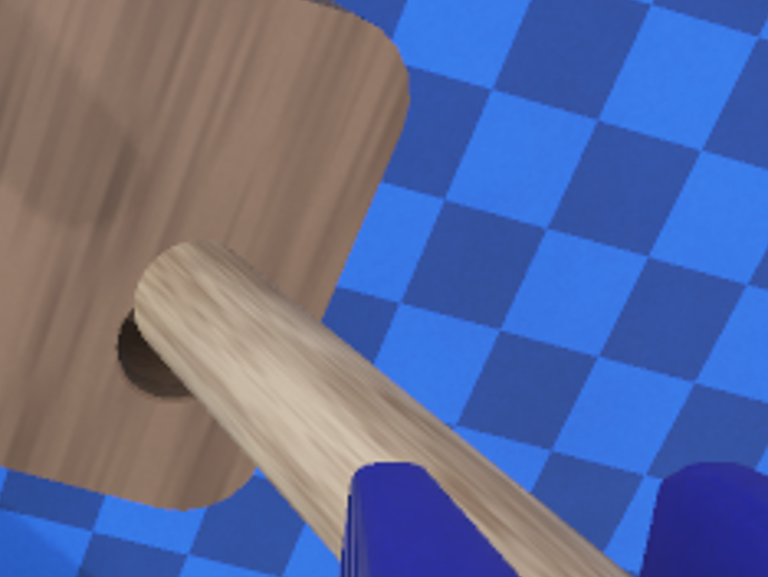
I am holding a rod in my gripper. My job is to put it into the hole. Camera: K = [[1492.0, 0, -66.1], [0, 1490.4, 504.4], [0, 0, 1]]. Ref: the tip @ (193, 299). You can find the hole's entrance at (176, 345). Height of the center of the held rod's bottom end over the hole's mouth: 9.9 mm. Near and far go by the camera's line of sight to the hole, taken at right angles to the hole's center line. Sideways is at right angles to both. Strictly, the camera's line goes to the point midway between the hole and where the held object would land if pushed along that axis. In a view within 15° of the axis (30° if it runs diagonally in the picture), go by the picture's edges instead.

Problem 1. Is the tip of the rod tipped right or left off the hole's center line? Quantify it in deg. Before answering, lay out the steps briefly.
Tip at (193, 299)
30 mm back along its center line: (329, 431)
If it were straight, that would be at (260, 435)
The difference has a component of 65.4 px right
At about 14.5 px/mm, that's 65.4 / 14.5 = 4.5 mm
Its rear end leans asin(4.5 / 30) = 9° that way, so its tip points left
So: Left, 9 degrees
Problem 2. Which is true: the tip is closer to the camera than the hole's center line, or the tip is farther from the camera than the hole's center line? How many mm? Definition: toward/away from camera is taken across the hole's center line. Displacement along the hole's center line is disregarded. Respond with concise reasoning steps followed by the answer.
Tip at (193, 299), hole at (176, 345)
Gap along the axis ≈ 9.9 mm
Pushed straight in, it lands at (176, 266)
Its miss has a component of 71.5 px closer to the camera
Scale that way ≈ 9.75 px/mm
Offset = 71.5 / 9.75 = 7.3 mm
So: Closer, 7.3 mm
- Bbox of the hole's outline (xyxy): [117, 290, 234, 399]
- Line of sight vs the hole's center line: 22 degrees
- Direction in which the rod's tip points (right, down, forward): [-0.17, -0.43, 0.88]
